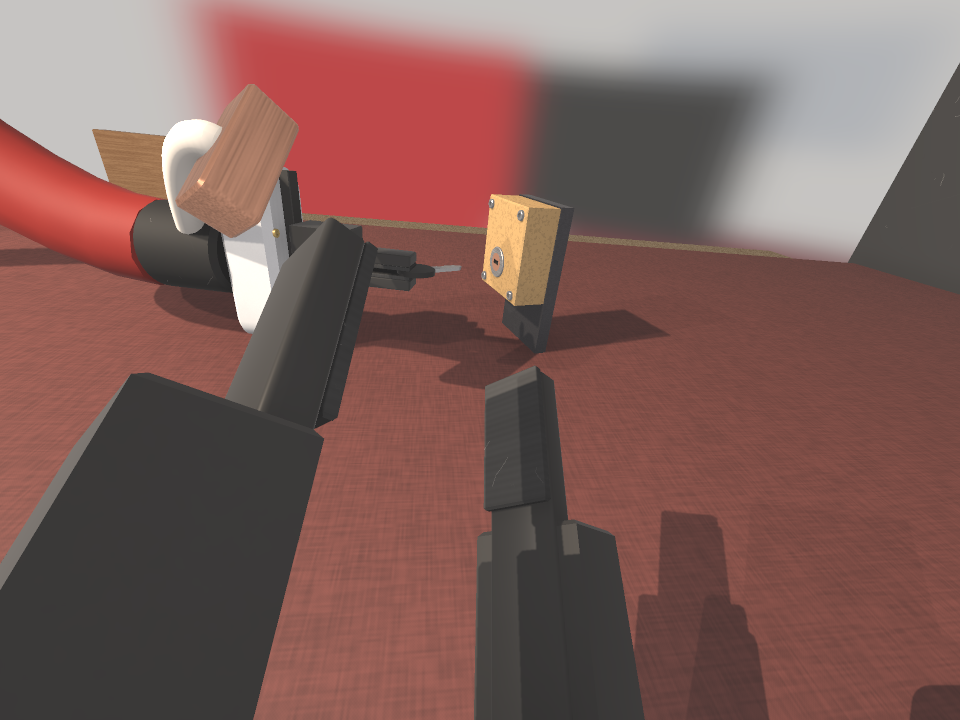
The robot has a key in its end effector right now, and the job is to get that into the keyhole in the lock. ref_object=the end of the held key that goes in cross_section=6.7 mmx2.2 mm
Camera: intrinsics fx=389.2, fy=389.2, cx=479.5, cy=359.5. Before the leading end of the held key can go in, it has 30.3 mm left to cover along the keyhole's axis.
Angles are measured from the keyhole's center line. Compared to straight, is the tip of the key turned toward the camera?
No

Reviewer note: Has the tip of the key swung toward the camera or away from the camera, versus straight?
The tip has swung 13° away from the camera.

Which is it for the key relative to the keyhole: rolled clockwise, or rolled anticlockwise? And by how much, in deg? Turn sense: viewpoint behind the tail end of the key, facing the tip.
Hard to tell from this view: probably between 17 degrees clockwise and 28 degrees anticlockwise. A closer look or another angle would help.

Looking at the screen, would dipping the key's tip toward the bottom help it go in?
Yes

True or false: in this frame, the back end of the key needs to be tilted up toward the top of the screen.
True

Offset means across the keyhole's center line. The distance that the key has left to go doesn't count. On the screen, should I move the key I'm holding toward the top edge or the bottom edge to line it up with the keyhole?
top

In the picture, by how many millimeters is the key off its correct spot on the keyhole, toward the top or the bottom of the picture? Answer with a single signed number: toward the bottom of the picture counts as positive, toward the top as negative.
+3 mm

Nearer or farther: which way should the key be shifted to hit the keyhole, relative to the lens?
Farther

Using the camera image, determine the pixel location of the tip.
[460, 267]

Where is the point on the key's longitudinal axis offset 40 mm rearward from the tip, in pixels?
[405, 271]

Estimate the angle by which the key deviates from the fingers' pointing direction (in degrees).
41 degrees

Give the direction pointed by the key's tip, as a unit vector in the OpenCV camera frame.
[0.81, -0.20, 0.56]

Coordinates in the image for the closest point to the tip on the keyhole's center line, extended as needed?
[455, 262]

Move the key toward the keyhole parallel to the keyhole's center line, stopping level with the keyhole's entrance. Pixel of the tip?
[501, 266]
